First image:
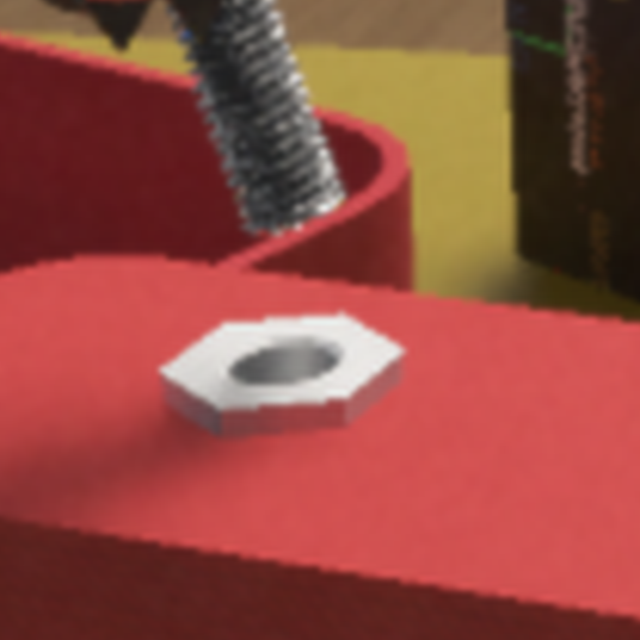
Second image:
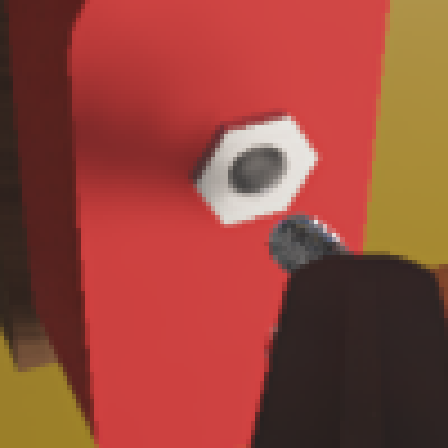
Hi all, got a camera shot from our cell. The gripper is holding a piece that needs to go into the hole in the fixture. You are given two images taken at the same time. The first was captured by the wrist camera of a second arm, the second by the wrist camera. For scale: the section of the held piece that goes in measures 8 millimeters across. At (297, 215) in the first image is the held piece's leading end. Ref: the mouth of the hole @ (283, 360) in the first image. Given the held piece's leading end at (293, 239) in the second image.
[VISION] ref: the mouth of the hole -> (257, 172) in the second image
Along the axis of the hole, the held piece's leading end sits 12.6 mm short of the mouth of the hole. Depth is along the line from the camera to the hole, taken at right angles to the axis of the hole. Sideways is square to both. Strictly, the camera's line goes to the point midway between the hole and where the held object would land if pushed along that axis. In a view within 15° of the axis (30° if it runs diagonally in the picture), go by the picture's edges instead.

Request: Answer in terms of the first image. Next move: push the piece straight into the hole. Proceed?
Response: Not yet. Swing the piece's rear end 16 degrees to the right and 8 degrees nearer to the camera, pivoting on its tip. Move the piece 0.0017 m to the left and 0.0013 m further from the camera. Then push it straight in.
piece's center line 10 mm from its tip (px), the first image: (253, 95)
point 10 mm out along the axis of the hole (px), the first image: (275, 242)
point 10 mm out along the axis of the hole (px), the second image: (287, 215)
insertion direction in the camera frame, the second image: [-0.48, -0.48, 0.73]
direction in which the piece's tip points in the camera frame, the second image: [-0.46, -0.21, 0.86]
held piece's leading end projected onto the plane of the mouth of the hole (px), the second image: (255, 184)
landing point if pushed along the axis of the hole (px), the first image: (305, 364)
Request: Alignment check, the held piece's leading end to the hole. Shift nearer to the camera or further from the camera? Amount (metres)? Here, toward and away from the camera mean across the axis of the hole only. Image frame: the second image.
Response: 0.0017 m nearer
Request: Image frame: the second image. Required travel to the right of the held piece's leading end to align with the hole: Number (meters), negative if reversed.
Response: 0.0012
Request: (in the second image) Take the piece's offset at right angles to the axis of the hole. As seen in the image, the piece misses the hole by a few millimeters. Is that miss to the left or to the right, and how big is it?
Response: To the left, 1.2 mm
